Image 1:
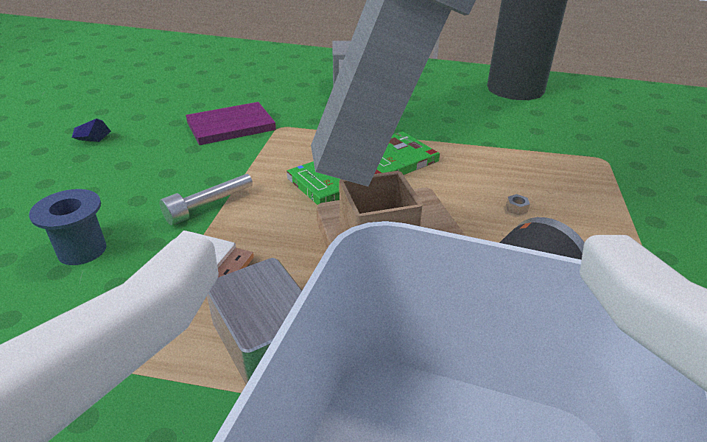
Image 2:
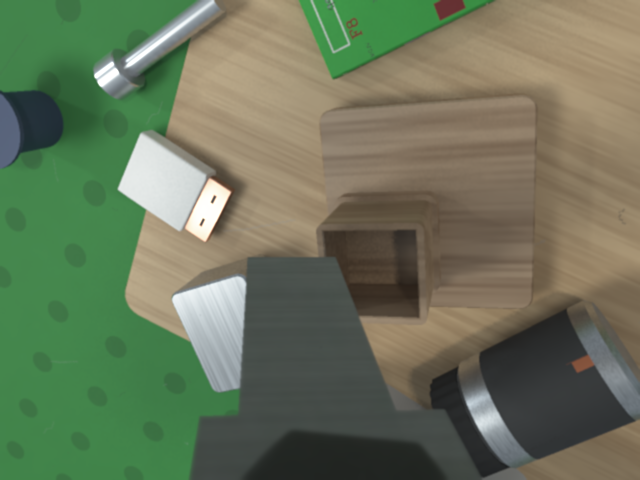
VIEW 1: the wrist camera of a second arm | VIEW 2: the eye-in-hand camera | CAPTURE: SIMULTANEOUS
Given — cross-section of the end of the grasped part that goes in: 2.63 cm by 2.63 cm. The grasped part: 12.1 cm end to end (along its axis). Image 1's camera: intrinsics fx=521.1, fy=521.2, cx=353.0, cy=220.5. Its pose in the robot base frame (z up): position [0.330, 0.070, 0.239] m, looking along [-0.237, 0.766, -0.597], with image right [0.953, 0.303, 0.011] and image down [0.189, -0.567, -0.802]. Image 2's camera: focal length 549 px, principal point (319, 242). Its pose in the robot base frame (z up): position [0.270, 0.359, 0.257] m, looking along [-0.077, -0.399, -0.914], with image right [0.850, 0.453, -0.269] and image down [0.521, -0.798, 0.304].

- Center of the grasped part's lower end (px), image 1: (338, 165)
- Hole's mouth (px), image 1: (379, 192)
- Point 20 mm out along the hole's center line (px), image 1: (381, 157)
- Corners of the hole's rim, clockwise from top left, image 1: (343, 180), (397, 173), (417, 203), (359, 213)
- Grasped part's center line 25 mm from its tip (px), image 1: (358, 119)
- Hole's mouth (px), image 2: (371, 274)
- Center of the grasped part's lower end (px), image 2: (290, 297)
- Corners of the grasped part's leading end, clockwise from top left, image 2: (247, 256), (335, 257), (331, 335), (247, 336)
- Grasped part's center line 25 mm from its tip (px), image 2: (295, 335)
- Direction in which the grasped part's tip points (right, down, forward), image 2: [-0.10, -0.31, 0.95]
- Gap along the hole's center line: 19.1 mm
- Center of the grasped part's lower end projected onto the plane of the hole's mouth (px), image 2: (308, 275)
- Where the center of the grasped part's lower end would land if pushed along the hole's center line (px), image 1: (339, 198)

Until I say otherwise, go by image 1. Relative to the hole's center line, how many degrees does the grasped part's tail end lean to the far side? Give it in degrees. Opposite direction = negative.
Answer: 5

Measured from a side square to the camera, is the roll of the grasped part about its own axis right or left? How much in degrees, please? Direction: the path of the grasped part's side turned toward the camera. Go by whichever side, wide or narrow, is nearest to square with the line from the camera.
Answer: 18° right

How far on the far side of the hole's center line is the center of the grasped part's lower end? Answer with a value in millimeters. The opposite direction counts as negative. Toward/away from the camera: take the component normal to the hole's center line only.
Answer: -6.6

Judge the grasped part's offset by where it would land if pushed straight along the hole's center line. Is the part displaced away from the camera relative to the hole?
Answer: No

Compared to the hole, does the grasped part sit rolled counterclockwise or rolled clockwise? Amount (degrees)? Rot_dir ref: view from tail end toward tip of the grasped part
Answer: 8° clockwise

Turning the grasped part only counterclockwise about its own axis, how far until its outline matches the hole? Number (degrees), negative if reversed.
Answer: 8
